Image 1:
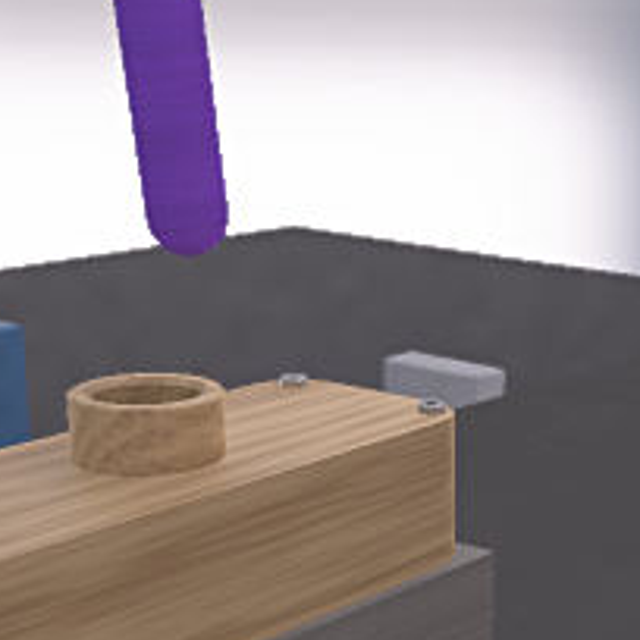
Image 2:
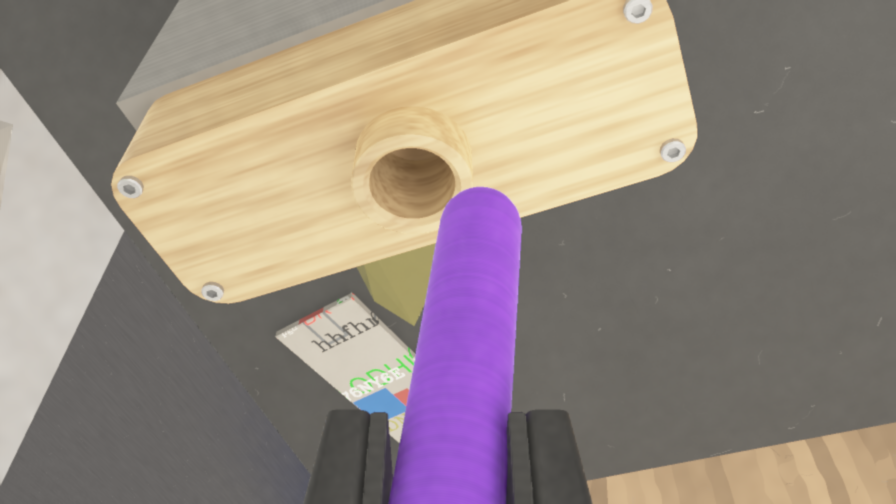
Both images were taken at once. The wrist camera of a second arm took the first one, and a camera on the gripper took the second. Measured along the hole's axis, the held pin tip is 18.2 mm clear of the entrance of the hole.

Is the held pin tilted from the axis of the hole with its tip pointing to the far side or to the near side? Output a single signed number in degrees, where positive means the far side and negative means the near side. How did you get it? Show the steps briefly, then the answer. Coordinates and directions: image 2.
Tip at x=483, y=203
50 mm back along its center line: x=452, y=457
If it were straight, that would be at x=497, y=459
The difference has a component of 0.3 px to the near side
At about 5.1 px/mm, that's 0.3 / 5.1 = 0.1 mm
Its tail end leans asin(0.1 / 50) = 0° that way
Answer: 0
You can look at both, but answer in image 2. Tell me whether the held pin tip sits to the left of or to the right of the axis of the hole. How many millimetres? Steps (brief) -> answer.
Tip at x=483, y=203, hole at x=412, y=187
Gap along the axis ≈ 18.2 mm
Pushed straight in, it lands at x=479, y=143
Its miss has a component of 67.7 px right
Scale that way ≈ 5.39 px/mm
Offset = 67.7 / 5.39 = 12.6 mm
Answer: 12.6 mm right
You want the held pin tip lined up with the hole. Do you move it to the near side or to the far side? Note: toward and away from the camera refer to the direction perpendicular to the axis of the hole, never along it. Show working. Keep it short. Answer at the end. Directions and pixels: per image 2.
Image 2: tip at x=483, y=203, hole at x=412, y=187
Image 1: tip at x=192, y=254, hole at x=146, y=390
Let g be the gap along the axis, d the offset away from image 2's camera, and s the offset to the right in image 2
s ≈ 12.5 mm
In image 2 it looks 1.9 mm out along the axis: 0.59 g + 0.81 d - 0.06 s = 1.9
In image 1 it looks 20.9 mm out along the axis: 0.97 g - 0.22 d + 0.08 s = 20.9
Solving: g = 18.2 mm, d = -10.0 mm
Answer: Far side
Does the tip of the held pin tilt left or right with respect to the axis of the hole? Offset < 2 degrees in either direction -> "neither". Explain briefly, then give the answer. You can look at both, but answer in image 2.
Tip at x=483, y=203
50 mm back along its center line: x=452, y=457
If it were straight, that would be at x=497, y=459
The difference has a component of 44.4 px left
At about 8.51 px/mm, that's 44.4 / 8.51 = 5.2 mm
Its tail end leans asin(5.2 / 50) = 6° that way, so its tip points right
Answer: Right
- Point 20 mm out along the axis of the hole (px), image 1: x=140, y=259
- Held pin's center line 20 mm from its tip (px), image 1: x=175, y=126
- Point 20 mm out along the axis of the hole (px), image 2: x=408, y=256
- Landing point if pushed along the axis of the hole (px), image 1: x=197, y=368
